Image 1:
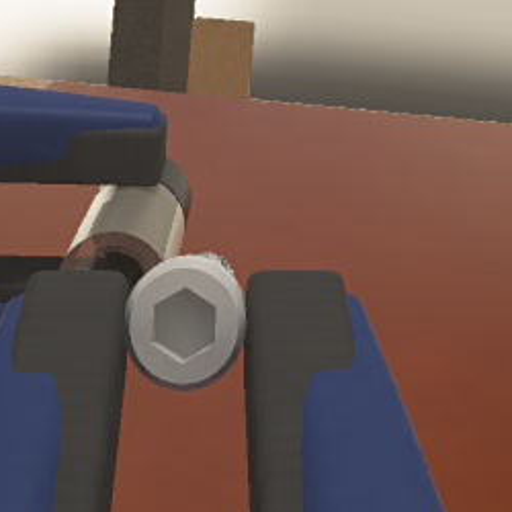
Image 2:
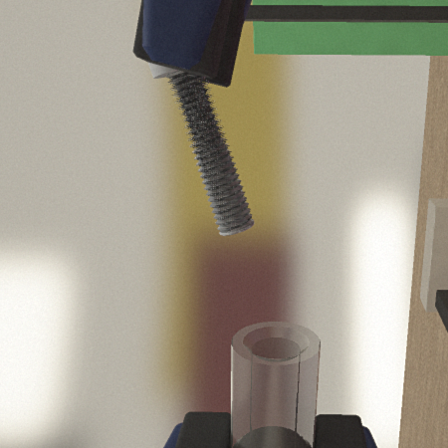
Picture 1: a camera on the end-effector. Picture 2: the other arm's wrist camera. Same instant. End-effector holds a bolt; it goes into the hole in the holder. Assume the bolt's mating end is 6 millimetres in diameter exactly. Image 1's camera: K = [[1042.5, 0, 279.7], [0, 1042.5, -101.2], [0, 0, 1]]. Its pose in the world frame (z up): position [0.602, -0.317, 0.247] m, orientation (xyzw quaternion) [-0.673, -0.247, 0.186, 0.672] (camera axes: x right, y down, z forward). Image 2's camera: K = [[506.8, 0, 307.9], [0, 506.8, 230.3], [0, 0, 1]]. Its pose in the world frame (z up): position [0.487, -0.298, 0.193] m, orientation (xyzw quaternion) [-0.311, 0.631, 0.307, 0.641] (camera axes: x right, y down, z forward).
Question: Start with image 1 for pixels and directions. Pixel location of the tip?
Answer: [206, 282]
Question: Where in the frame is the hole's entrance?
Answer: [113, 286]
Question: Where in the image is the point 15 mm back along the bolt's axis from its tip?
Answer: [196, 301]
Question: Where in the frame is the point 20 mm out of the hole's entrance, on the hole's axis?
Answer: [79, 378]
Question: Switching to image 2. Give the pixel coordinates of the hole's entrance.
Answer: [276, 341]
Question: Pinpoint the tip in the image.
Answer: [237, 229]
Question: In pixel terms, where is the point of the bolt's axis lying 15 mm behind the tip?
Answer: [207, 137]
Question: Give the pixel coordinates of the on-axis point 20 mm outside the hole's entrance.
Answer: [281, 207]
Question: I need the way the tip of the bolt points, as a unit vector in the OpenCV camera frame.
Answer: [0.27, 0.92, 0.27]
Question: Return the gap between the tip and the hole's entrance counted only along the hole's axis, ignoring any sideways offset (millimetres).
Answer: 13.5
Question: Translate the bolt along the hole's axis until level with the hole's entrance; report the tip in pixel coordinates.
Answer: [236, 306]
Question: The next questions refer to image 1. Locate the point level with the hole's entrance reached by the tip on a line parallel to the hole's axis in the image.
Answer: [214, 231]
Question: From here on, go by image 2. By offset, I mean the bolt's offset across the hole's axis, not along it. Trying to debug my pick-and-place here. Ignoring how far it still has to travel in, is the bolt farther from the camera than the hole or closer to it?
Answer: Farther
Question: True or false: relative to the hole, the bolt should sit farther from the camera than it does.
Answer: False
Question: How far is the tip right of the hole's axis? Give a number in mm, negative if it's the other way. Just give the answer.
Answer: -6.3
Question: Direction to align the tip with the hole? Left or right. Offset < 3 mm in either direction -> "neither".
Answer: right
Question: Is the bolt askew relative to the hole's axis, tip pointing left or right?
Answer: right
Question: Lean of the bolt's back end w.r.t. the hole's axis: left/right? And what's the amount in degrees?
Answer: 18.3° left
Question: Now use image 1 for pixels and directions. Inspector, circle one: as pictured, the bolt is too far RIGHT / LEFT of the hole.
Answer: Right
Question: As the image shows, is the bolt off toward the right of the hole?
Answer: Yes
